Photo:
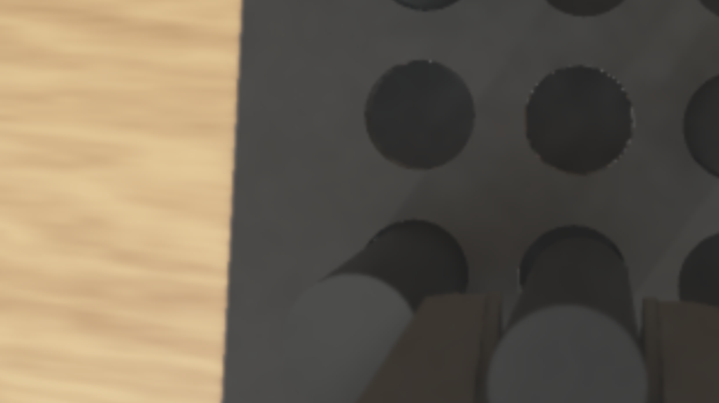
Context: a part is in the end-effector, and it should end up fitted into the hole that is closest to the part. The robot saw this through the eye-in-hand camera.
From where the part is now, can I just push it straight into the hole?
No. Shift the part 0.7 mm left. Then slide it straight in.
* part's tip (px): (578, 288)
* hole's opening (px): (573, 281)
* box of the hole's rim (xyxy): [517, 225, 628, 336]
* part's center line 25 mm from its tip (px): (575, 319)
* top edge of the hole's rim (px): (573, 225)
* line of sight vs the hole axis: 7.3°
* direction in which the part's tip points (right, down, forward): [0.01, 0.08, 1.00]
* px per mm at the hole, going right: 8.5
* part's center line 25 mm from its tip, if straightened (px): (578, 322)
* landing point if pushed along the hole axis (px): (578, 284)
